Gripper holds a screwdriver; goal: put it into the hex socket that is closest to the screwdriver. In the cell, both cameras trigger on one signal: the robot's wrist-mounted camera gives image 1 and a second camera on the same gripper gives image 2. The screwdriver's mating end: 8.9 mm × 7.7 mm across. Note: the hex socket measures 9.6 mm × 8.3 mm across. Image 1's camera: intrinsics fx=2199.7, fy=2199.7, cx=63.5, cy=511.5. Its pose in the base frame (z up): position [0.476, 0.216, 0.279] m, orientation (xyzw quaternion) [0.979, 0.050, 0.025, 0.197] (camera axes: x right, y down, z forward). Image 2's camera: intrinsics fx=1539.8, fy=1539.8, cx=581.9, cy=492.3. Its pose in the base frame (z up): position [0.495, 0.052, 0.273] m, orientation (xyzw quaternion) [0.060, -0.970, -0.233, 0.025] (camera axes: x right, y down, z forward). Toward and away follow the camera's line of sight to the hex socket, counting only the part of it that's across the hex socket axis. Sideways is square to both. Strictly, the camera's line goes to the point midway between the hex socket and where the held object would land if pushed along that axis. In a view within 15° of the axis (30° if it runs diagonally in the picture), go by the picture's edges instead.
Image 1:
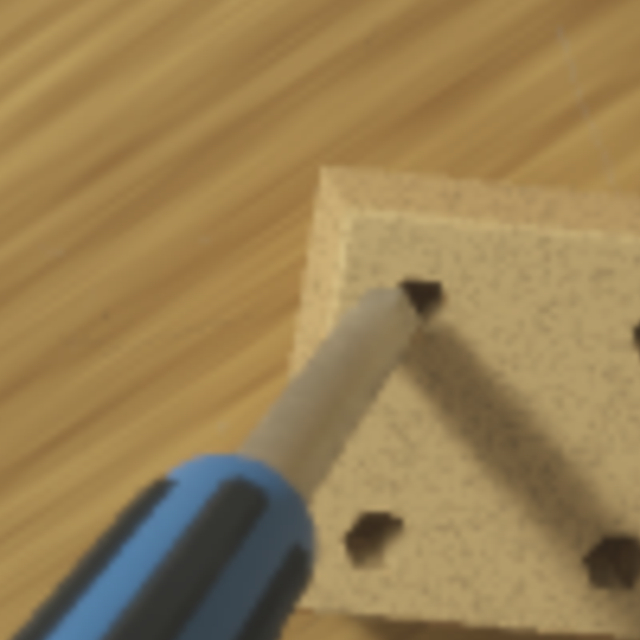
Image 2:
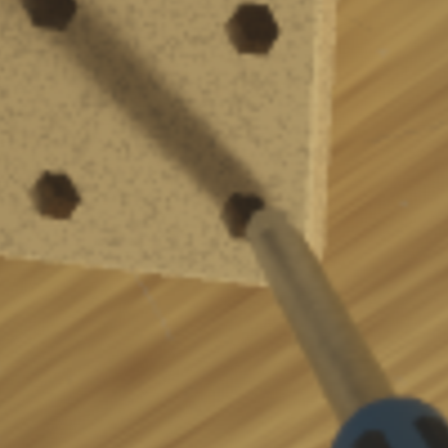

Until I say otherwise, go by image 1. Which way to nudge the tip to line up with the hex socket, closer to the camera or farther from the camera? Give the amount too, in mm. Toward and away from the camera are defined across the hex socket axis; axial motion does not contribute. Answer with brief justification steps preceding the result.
Image 1: tip at (386, 317), hex socket at (417, 311)
Image 2: tip at (270, 229), hex socket at (246, 217)
Let g be the gap along the axis, d the offset away from image 1's camera, and s the offset to the right in image 1
s ≈ -3.8 mm
In image 1 it looks -1.4 mm out along the axis: 0.35 g + 0.94 d + 0.02 s = -1.4
In image 2 it looks -0.4 mm out along the axis: 0.34 g - 0.42 d + 0.84 s = -0.4
Solving: g = 4.4 mm, d = -3.1 mm
=> 3.1 mm farther
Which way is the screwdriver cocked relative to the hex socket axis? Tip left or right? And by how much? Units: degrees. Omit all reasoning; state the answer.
15 degrees right
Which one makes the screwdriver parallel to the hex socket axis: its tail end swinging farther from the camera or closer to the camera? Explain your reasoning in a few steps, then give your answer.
Tip at (386, 317)
50 mm back along its center line: (305, 432)
If it were straight, that would be at (464, 463)
The difference has a component of 94.0 px closer to the camera
At about 8.75 px/mm, that's 94.0 / 8.75 = 10.7 mm
Its tail end leans asin(10.7 / 50) = 12° that way, so its tip points farther from the camera
=> farther
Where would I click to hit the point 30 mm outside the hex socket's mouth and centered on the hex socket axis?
(463, 390)
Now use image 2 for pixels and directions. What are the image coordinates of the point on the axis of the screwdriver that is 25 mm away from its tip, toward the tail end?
(299, 283)
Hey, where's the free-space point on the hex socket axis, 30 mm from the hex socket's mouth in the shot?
(212, 274)
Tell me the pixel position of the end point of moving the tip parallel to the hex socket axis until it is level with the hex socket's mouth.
(274, 221)
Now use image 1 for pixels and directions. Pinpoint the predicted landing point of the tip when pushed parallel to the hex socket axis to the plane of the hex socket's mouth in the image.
(380, 307)
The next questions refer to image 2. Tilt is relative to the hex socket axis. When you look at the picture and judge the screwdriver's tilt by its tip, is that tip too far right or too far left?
The tip is too far left.
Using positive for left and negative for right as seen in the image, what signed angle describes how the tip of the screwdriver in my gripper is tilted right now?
18°
